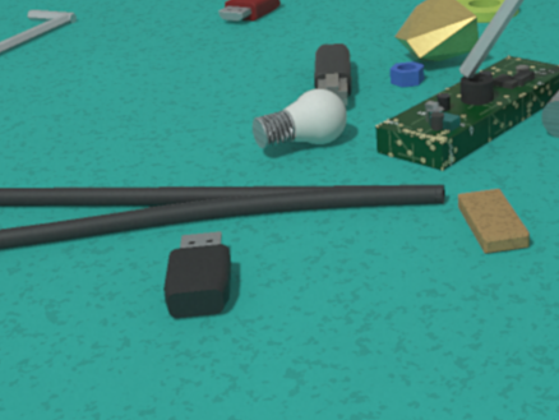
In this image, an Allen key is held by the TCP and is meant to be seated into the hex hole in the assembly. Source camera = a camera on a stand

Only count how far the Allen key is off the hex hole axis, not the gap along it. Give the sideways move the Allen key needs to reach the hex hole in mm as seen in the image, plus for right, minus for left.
+4.1 mm
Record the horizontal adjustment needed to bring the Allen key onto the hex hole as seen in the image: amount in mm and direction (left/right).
4.1 mm right
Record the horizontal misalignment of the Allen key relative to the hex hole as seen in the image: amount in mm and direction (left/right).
4.1 mm left
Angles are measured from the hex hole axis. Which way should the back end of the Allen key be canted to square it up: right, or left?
It should be canted left.
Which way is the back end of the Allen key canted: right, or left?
It's canted right.
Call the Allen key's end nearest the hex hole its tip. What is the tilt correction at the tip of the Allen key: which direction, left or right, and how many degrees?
Right, 34°
